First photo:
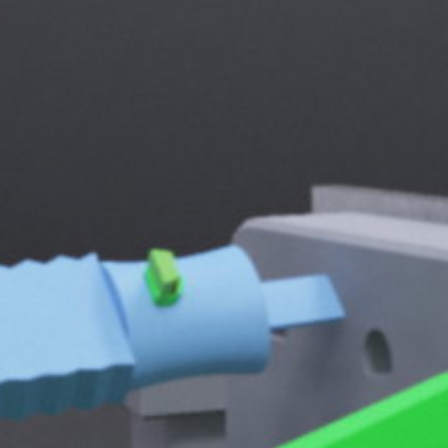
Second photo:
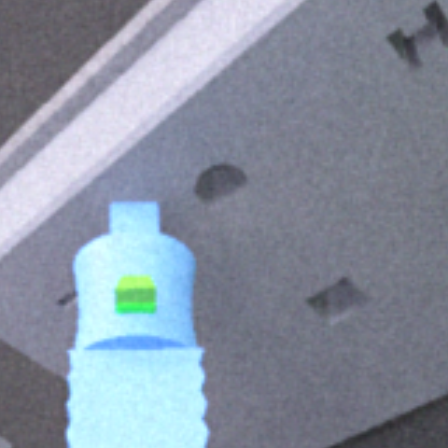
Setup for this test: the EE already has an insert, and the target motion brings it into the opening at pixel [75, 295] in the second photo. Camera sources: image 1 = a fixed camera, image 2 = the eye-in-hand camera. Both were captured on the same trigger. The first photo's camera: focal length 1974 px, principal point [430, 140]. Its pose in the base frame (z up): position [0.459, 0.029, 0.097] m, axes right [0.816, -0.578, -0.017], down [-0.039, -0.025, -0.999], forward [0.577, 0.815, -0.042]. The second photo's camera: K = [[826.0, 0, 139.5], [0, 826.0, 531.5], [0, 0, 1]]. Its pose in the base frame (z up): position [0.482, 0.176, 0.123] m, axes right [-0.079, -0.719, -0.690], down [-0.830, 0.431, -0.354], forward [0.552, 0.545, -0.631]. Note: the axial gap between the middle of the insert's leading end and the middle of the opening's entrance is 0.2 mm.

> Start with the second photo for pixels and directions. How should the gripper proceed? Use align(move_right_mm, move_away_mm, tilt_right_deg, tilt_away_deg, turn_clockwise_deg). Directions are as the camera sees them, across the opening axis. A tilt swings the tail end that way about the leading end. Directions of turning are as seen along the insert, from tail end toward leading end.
align(-7.7, 17.3, -2, -3, -44)
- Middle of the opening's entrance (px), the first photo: [273, 330]
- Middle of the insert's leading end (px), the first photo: [334, 297]
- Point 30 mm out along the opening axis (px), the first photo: [33, 351]
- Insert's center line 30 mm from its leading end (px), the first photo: [79, 332]
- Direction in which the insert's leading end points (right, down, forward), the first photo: [0.89, -0.09, 0.45]
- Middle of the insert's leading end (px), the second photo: [134, 205]
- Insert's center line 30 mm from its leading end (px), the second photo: [136, 391]
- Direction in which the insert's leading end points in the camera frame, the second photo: [-0.01, -0.90, 0.44]
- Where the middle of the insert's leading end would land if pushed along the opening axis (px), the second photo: [134, 204]
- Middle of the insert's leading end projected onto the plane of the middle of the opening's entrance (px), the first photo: [336, 297]
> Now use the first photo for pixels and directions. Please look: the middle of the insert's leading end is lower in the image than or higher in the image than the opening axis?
Higher
